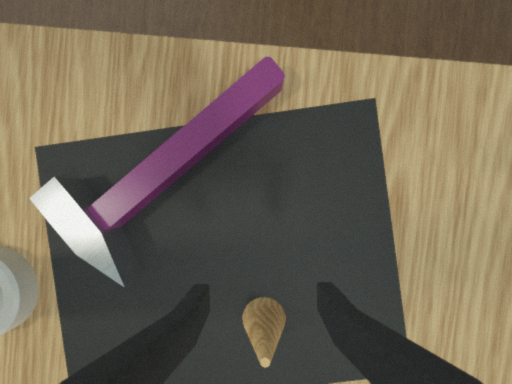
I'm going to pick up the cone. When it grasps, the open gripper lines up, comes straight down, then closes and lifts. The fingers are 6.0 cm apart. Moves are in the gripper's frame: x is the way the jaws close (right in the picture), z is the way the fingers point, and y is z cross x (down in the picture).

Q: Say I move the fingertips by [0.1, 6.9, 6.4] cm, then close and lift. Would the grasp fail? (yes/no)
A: no

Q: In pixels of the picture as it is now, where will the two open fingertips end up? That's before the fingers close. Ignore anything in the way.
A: [230, 340] and [299, 339]

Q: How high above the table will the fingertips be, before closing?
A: 3.6 cm

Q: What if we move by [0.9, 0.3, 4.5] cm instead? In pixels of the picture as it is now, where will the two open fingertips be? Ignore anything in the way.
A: [234, 273] and [312, 271]

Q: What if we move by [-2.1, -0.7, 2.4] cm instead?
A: [187, 271] and [275, 269]
